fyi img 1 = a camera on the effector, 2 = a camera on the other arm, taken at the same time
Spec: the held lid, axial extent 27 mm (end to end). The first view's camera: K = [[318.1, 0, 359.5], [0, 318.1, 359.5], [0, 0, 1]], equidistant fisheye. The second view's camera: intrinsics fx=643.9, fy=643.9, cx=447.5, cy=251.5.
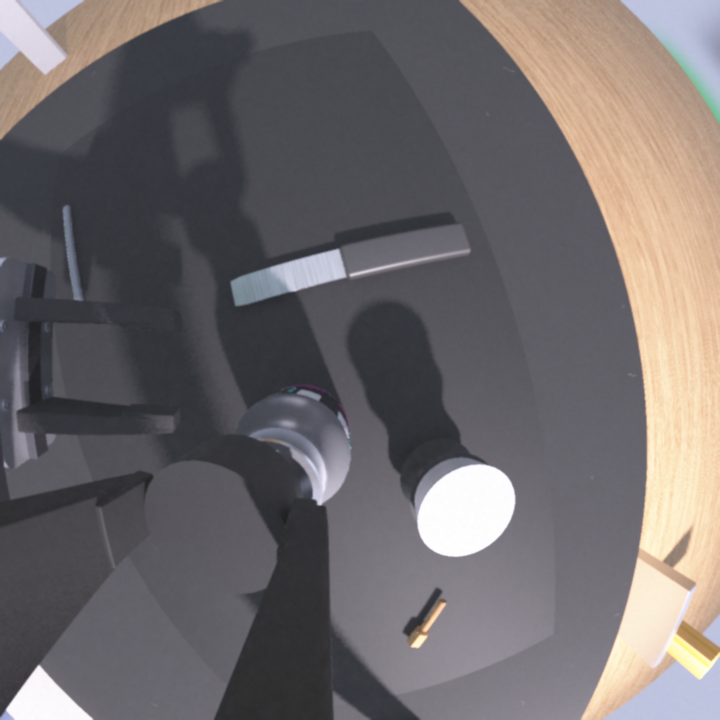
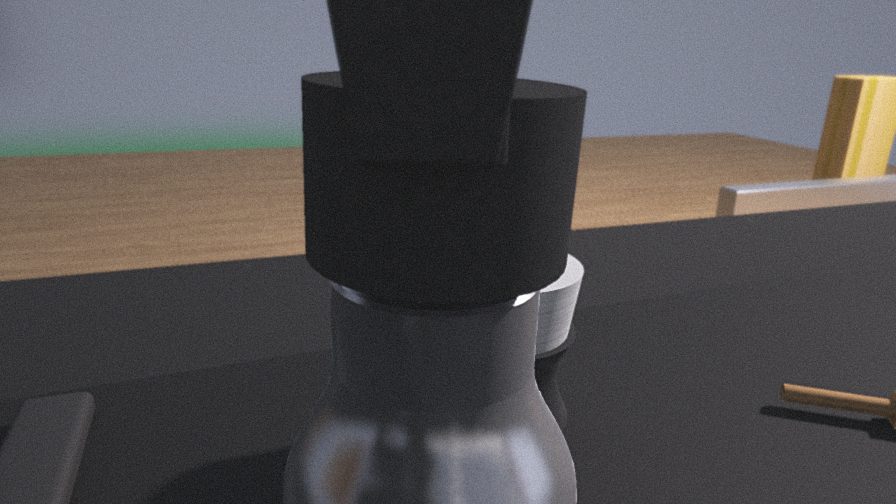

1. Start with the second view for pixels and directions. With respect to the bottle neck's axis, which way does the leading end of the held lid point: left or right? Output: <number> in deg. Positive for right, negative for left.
-1.3
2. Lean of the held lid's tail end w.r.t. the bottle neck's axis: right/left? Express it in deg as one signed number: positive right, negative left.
1.3
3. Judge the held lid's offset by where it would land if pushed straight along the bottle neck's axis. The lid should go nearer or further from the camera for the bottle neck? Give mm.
Further, 8.3 mm.
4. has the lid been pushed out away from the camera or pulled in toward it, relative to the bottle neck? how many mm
pulled in toward the camera, 8.3 mm
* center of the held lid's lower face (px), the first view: (241, 493)
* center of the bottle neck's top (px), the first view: (269, 490)
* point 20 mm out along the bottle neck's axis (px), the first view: (254, 516)
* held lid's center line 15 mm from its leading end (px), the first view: (226, 514)
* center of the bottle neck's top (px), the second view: (435, 269)
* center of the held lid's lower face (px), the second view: (436, 252)
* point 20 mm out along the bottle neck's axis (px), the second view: (438, 158)
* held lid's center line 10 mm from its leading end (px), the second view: (439, 193)
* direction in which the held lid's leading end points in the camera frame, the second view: [-0.05, 0.94, 0.33]
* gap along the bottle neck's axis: 6.1 mm
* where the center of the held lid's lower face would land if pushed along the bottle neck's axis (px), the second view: (435, 286)
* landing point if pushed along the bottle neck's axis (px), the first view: (246, 487)
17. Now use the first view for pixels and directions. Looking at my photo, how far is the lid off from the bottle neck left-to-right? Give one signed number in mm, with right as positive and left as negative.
-8.3 mm
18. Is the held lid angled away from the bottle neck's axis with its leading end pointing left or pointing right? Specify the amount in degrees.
0.5 deg right
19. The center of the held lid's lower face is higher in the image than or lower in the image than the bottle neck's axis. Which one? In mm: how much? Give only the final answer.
0.6 mm higher
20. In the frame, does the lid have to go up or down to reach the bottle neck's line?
It has to go down in the frame.
